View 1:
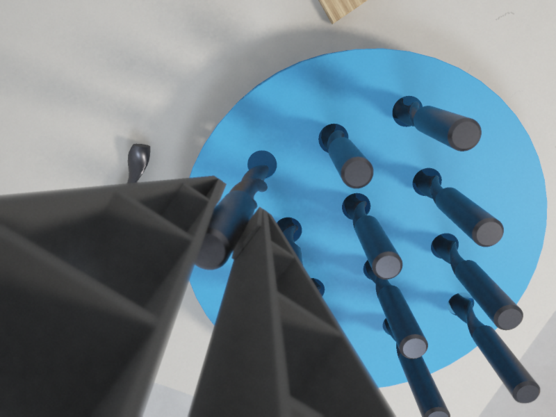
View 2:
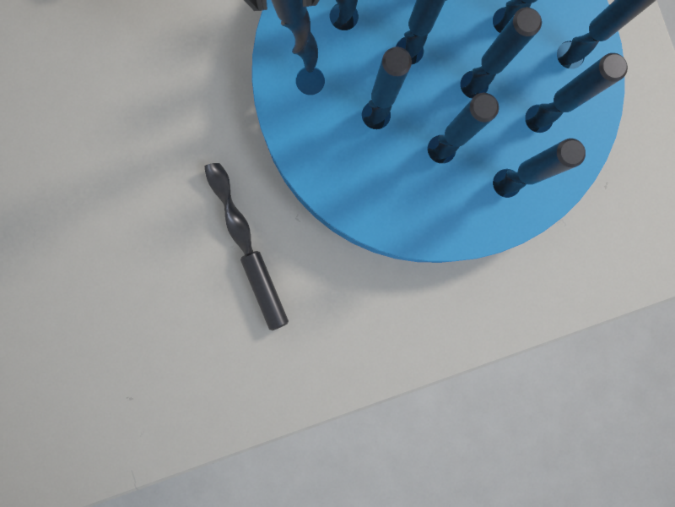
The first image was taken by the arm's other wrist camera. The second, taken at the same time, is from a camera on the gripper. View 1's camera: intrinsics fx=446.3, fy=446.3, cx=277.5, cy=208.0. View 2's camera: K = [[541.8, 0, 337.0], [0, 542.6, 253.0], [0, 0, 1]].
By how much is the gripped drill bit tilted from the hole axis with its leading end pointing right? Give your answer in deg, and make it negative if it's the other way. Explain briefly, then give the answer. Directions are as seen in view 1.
Leading end at (260,175)
50 mm back along its center line: (239,204)
If it were straight, that would be at (254,212)
The difference has a component of 15.1 px left
At about 2.94 px/mm, that's 15.1 / 2.94 = 5.1 mm
Its rear end leans asin(5.1 / 50) = 6° that way, so its leading end points right
Final answer: 6
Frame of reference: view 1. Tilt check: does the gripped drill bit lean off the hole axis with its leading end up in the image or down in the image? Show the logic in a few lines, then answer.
Leading end at (260,175)
50 mm back along its center line: (239,204)
If it were straight, that would be at (254,212)
The difference has a component of 7.1 px up in the image
At about 2.79 px/mm, that's 7.1 / 2.79 = 2.5 mm
Its rear end leans asin(2.5 / 50) = 3° that way, so its leading end points down in the image
Final answer: down
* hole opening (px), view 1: (262,164)
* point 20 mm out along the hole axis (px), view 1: (260,174)
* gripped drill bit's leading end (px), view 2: (308,60)
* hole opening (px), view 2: (310,80)
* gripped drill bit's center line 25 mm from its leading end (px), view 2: (301,38)
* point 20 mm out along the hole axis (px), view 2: (309,65)
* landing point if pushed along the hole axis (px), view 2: (309,79)
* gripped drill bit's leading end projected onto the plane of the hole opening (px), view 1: (262,163)
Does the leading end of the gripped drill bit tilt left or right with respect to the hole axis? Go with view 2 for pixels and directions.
right
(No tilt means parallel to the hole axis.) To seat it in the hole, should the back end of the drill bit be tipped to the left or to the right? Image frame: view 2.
right
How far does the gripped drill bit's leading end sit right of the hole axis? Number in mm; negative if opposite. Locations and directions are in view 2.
-0.4
